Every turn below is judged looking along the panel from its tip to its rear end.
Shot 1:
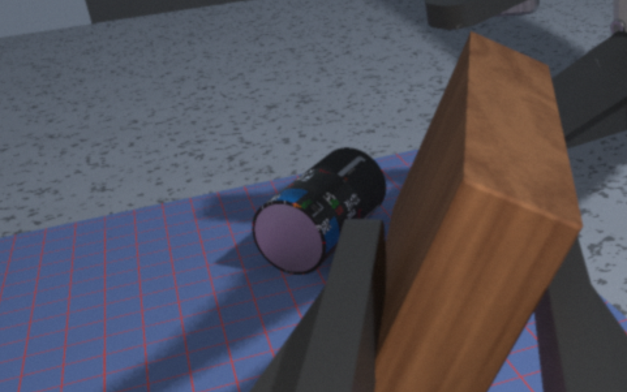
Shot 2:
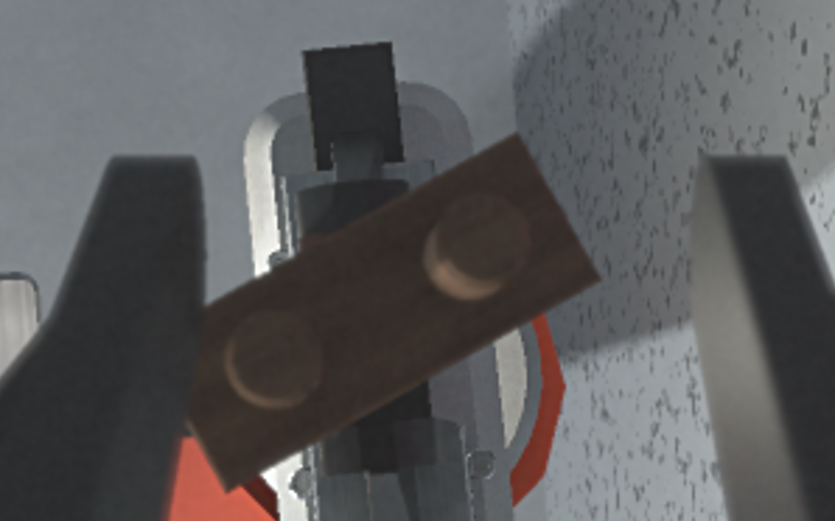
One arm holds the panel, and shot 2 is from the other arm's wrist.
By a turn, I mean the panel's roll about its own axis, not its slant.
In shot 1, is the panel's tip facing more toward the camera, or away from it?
Away

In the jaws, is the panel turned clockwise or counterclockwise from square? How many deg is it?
Counterclockwise, 23 deg

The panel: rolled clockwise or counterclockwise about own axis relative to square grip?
Counterclockwise
